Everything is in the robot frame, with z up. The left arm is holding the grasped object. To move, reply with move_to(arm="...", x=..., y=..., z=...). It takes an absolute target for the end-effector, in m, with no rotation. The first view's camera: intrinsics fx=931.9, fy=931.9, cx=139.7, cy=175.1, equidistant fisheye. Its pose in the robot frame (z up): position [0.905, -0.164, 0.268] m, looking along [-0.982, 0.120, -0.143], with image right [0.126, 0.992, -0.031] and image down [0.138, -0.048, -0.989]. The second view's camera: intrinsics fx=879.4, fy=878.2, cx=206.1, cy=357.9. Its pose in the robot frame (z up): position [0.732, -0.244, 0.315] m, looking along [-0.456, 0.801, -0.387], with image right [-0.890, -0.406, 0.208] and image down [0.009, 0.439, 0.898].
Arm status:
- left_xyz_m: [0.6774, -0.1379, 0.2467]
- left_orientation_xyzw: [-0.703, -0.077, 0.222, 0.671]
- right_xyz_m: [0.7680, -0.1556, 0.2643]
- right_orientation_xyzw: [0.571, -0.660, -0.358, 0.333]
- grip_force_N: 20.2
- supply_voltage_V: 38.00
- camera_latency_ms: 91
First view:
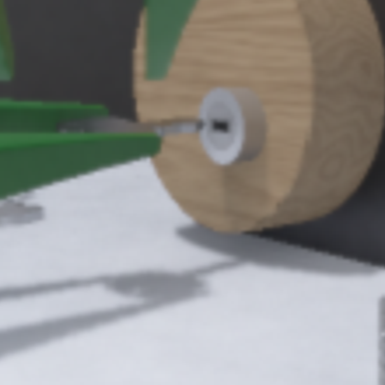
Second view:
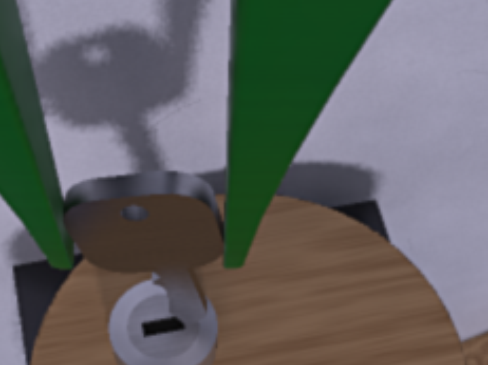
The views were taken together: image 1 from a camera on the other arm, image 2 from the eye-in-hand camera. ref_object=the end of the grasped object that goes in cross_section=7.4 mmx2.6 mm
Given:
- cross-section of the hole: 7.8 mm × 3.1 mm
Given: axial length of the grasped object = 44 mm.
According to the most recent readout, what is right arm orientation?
[0.571, -0.660, -0.358, 0.333]

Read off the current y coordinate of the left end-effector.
-0.1379 m
